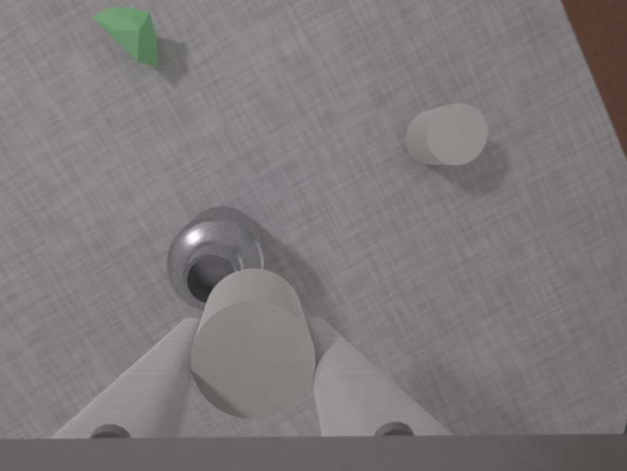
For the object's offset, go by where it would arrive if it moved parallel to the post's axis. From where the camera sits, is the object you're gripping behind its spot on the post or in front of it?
In front
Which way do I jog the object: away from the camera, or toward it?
away
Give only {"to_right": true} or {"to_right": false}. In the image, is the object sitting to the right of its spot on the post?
{"to_right": true}
